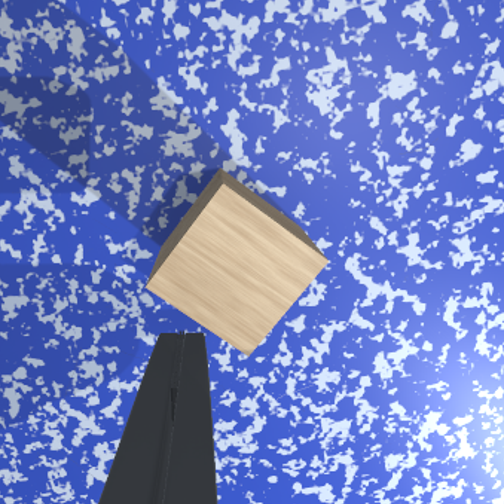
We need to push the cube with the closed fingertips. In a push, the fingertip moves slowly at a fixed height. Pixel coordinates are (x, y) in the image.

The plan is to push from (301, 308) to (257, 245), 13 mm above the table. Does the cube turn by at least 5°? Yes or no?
Yes
